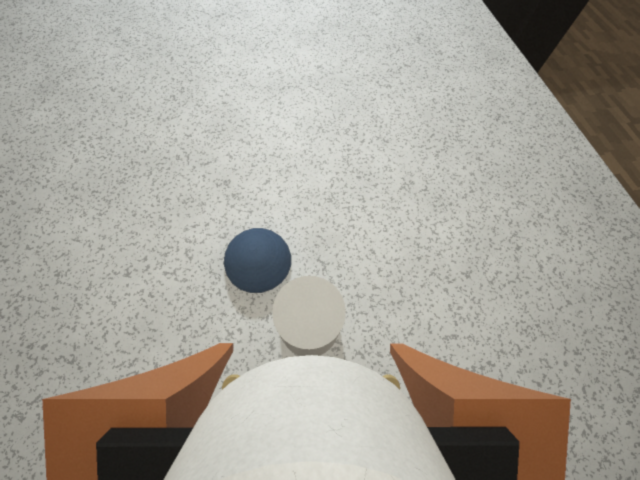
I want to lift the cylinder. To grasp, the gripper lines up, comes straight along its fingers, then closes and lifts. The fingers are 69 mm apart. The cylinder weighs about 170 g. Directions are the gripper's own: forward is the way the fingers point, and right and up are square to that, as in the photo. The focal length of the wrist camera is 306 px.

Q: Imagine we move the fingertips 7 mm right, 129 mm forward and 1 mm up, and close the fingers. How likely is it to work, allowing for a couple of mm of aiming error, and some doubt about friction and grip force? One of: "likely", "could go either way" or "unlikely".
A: unlikely

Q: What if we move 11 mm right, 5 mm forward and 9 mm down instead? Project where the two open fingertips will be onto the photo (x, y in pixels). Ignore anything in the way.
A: (260, 362) and (409, 362)

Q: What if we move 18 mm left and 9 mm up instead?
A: (191, 325) and (349, 326)

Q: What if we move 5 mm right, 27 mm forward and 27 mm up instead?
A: (256, 275) and (388, 276)

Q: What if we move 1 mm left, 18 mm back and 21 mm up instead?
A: (216, 312) and (399, 313)
